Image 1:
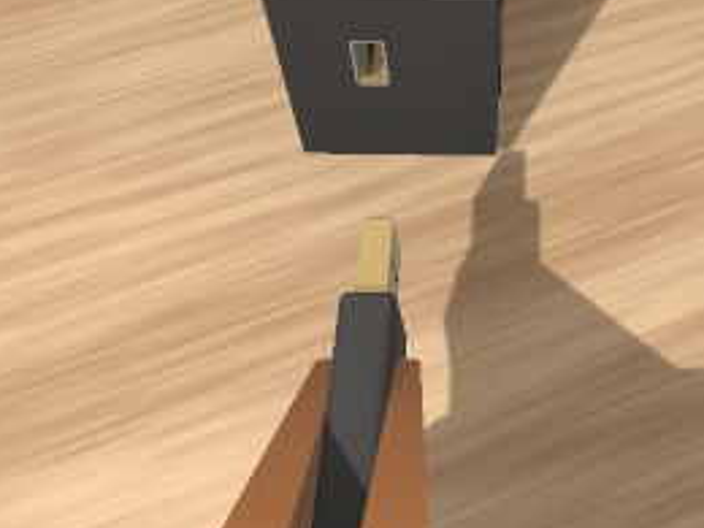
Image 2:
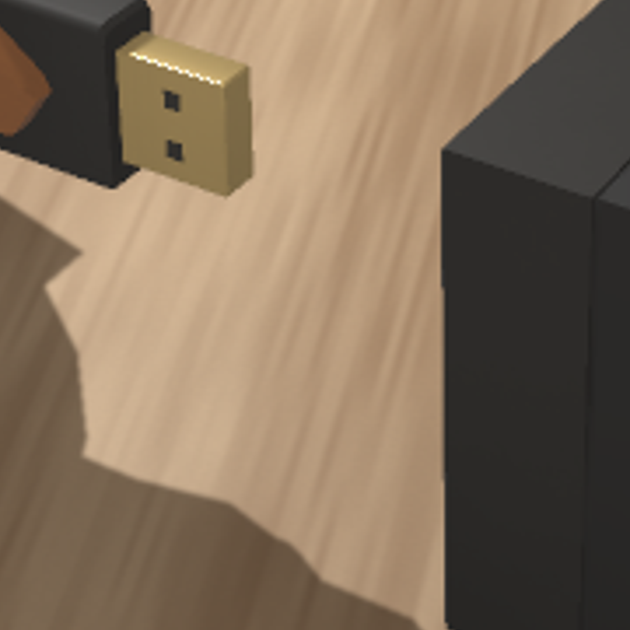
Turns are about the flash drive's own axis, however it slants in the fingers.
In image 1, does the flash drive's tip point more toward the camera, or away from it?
Away

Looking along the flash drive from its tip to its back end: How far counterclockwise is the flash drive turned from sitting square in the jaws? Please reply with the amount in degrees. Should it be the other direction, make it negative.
0
